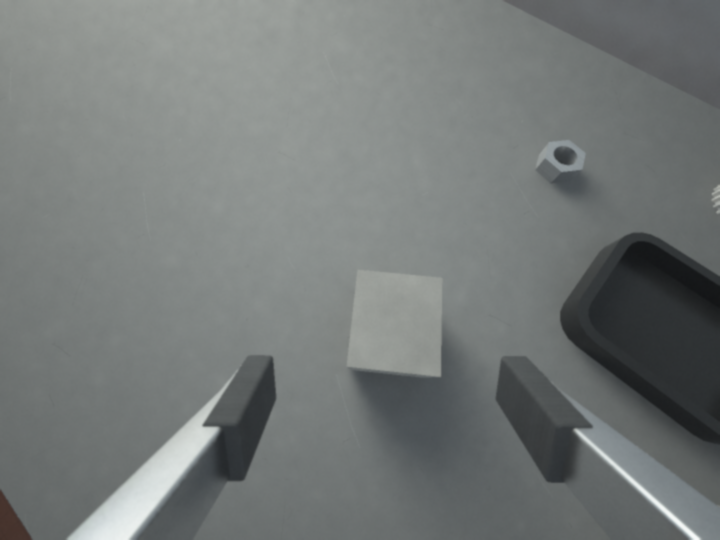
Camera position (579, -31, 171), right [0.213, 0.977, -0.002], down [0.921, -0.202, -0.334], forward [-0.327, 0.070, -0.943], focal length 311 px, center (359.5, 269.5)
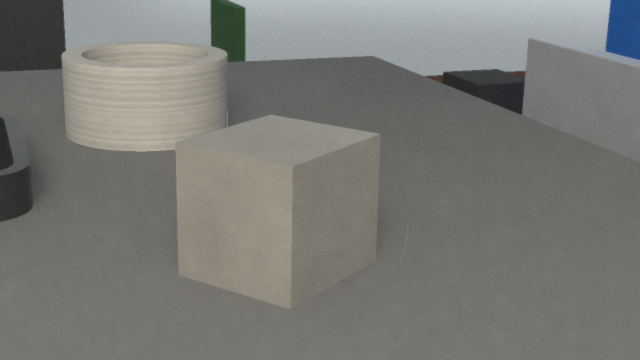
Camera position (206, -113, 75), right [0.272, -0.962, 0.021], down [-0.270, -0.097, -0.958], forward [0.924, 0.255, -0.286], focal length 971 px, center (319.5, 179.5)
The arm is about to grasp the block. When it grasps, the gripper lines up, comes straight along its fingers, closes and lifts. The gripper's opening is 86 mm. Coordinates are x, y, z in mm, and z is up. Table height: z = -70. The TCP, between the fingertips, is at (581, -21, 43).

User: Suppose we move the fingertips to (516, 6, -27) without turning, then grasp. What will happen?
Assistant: It's held firmly, and lifts cleanly.

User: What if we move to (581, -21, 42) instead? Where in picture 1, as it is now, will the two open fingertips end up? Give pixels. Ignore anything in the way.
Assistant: (276, 378) and (496, 378)

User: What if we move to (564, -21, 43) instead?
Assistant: (270, 336) and (483, 336)
